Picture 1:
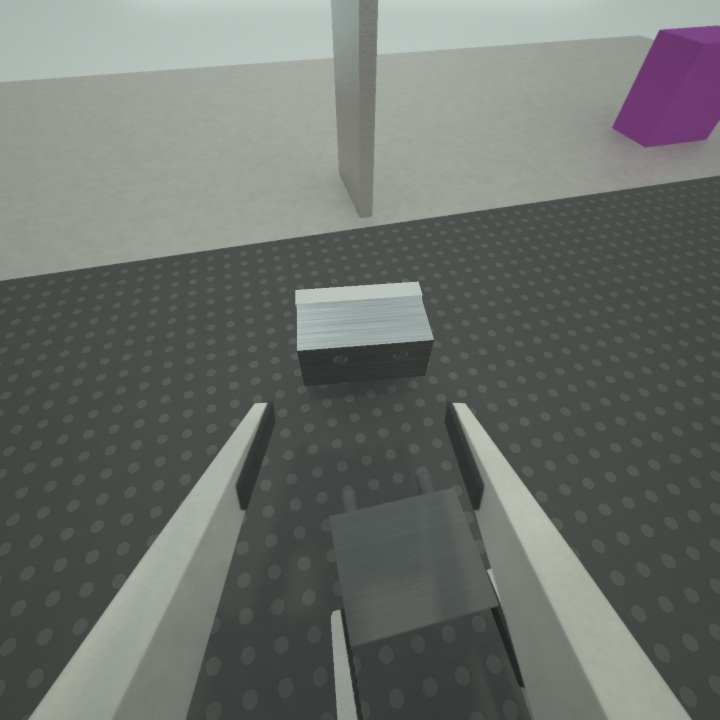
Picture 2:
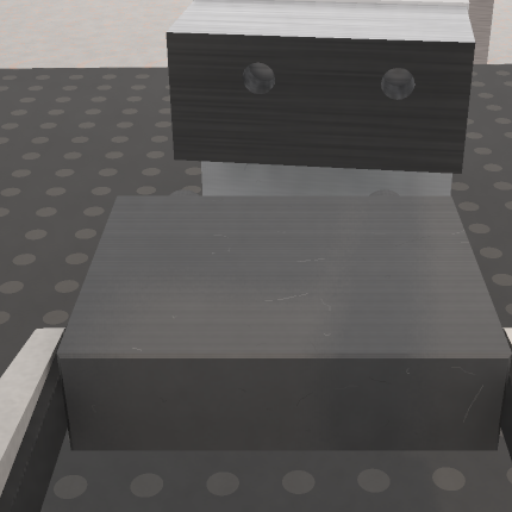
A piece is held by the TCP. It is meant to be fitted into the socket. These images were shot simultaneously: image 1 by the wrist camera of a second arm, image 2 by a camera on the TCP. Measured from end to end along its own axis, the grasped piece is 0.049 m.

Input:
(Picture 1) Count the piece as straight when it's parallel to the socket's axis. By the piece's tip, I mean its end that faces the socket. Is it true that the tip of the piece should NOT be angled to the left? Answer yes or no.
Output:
yes

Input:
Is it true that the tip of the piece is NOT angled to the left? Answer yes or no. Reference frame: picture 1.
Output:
no

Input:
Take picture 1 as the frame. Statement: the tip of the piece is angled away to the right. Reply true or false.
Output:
false

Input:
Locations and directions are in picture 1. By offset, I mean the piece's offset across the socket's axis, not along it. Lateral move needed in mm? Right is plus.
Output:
1.8 mm

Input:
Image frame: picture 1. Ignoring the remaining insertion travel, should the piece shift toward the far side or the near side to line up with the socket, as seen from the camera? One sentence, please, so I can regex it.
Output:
It should shift toward the far side.

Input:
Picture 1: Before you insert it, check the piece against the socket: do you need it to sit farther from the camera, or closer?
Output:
Farther

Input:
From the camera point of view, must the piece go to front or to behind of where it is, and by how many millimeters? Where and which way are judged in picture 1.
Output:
To behind, 1.3 mm
